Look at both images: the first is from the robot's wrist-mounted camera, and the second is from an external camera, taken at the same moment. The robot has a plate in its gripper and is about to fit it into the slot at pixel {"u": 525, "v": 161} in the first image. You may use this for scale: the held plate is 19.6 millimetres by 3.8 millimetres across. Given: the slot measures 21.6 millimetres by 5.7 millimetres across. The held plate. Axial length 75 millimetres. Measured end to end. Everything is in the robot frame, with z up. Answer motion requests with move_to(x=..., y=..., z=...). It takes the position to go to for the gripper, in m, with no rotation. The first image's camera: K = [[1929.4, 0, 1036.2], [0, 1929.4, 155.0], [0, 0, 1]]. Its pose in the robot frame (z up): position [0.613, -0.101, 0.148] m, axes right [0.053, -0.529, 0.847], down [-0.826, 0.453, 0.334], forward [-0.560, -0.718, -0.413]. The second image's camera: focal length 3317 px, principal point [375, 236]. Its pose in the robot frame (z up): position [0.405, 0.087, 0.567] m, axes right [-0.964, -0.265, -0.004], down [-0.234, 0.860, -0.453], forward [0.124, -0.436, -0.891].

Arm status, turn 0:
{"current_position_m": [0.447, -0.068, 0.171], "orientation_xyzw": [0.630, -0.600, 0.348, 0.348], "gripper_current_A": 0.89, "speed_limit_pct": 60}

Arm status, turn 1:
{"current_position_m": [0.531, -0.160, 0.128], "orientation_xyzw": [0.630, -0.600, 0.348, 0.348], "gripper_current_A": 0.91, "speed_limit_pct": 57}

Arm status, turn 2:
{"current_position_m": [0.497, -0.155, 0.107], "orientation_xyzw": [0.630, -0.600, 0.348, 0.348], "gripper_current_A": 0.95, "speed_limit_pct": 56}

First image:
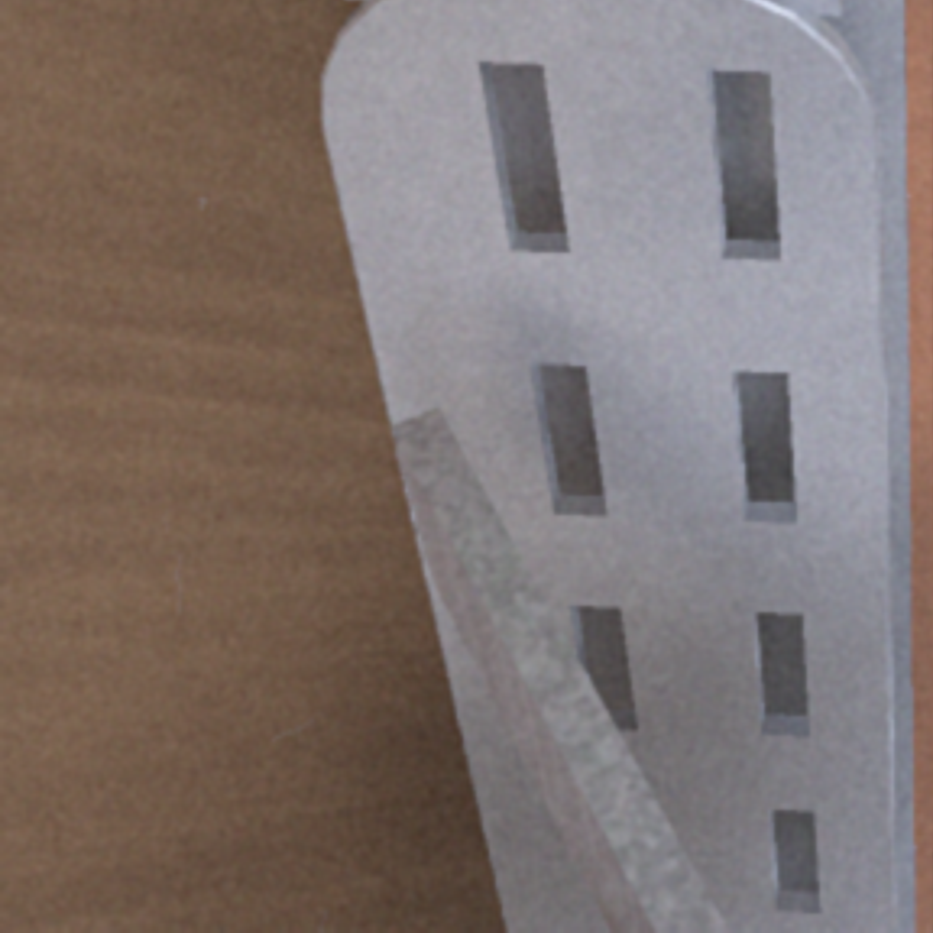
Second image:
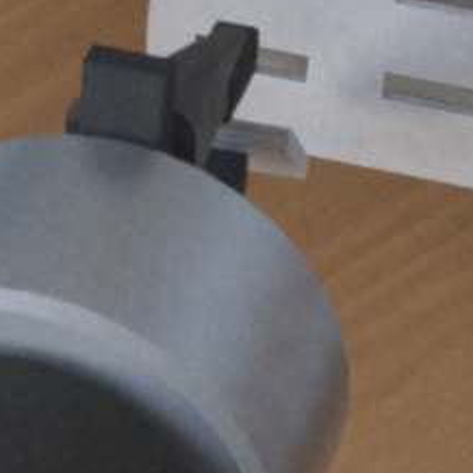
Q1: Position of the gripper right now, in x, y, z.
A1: [0.497, -0.155, 0.107]

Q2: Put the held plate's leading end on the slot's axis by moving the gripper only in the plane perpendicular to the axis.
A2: move_to(x=0.505, y=-0.155, z=0.107)

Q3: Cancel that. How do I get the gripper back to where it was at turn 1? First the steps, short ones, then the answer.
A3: Now at [0.497, -0.155, 0.107]
Move by [0.034, -0.005, 0.021]
x: 0.497 + 0.034 = 0.531
y: -0.155 - 0.005 = -0.160
z: 0.107 + 0.021 = 0.128
So: move_to(x=0.531, y=-0.160, z=0.128)
